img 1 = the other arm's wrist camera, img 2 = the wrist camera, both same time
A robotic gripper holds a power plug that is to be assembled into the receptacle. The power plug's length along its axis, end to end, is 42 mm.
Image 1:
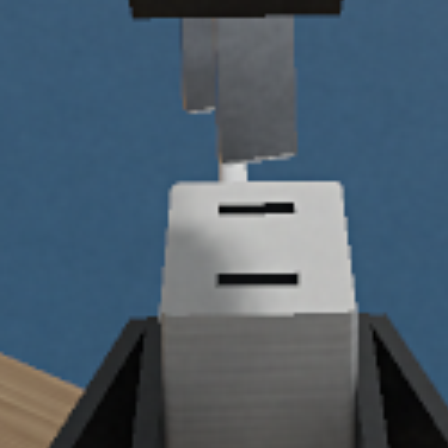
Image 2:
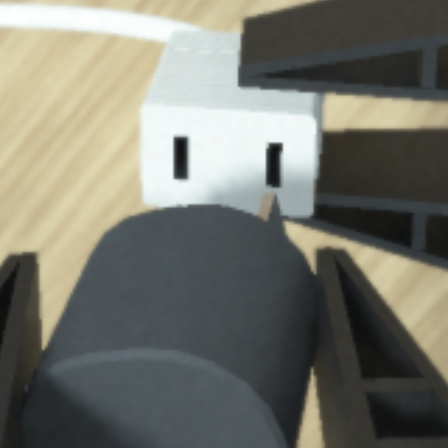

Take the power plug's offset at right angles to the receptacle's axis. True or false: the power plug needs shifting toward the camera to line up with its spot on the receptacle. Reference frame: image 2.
True
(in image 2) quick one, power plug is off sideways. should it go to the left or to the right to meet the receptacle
to the left
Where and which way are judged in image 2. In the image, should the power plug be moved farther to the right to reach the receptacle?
No
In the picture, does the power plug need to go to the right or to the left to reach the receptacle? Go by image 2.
It needs to go to the left.
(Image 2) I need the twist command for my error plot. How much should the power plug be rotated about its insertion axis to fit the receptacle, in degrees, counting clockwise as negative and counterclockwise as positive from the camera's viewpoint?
-15.0°
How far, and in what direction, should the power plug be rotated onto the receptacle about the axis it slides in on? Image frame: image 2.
15.0 degrees clockwise
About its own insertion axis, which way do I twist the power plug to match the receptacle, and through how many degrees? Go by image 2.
Clockwise, through 15.0 degrees.
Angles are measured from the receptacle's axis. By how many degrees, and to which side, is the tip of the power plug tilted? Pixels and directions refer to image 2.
3.5° to the right
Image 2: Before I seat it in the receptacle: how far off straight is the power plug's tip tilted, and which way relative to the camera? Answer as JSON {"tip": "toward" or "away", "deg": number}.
{"tip": "toward", "deg": 1.7}
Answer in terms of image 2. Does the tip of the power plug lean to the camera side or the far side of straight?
It leans to the camera side, by 1.7°.
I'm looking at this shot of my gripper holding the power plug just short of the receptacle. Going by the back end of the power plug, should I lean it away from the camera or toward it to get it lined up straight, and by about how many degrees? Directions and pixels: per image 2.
Toward the camera, 1.7°
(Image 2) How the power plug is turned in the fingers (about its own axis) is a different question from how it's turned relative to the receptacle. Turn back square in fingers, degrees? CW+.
+15.1°
